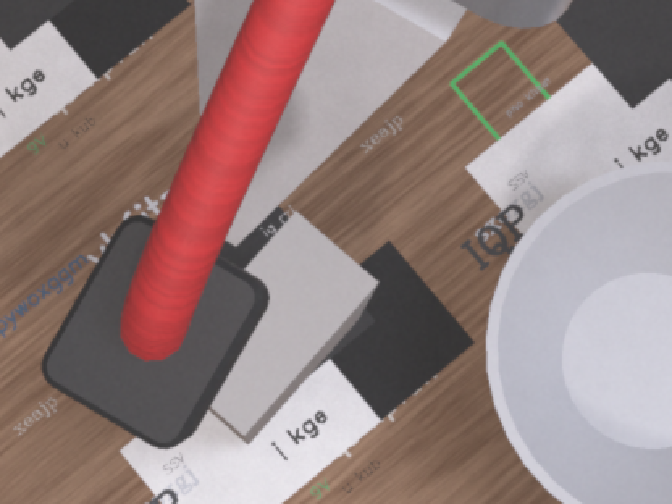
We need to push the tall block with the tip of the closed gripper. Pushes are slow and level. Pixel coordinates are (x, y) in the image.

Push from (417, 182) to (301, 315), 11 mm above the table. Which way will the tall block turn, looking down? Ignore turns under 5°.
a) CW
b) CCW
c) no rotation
c
